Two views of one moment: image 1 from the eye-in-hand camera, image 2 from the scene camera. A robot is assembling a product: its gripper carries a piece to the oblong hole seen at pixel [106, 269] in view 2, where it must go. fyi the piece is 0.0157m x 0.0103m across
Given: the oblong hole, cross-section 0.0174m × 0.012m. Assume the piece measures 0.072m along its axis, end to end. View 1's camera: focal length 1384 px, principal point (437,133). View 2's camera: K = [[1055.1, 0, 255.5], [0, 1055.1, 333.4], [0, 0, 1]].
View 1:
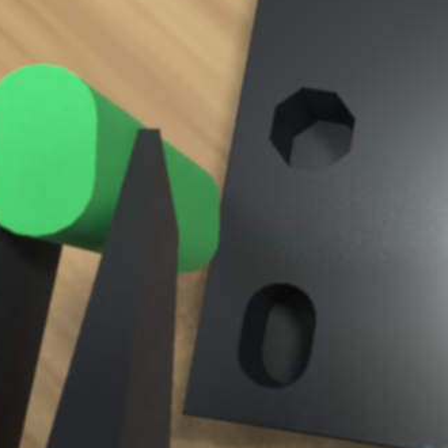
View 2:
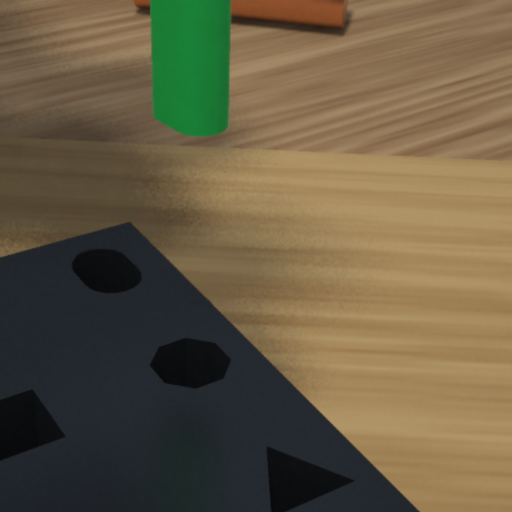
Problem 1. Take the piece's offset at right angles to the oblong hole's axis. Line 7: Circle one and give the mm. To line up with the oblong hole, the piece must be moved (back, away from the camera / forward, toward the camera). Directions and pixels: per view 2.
Back, away from the camera, 7.1 mm

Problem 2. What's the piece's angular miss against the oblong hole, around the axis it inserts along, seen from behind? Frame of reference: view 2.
9 degrees counterclockwise

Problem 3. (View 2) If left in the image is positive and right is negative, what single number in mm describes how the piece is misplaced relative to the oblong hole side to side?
-16.9 mm

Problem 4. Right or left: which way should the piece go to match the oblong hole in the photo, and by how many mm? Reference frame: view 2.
Left, 16.9 mm

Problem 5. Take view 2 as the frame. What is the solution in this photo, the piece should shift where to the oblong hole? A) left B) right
A
